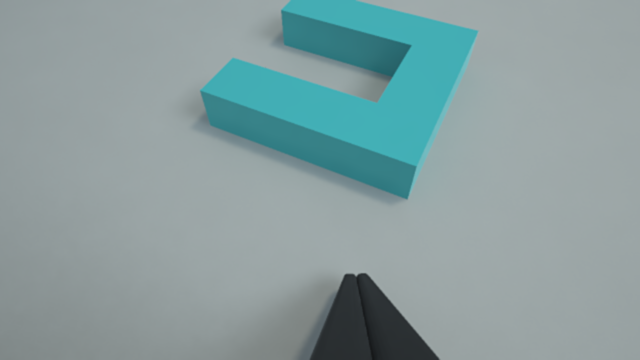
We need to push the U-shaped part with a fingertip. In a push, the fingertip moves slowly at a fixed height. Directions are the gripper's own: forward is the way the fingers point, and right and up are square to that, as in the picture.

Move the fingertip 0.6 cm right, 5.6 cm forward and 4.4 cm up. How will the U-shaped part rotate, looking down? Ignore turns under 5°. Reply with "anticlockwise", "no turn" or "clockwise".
no turn
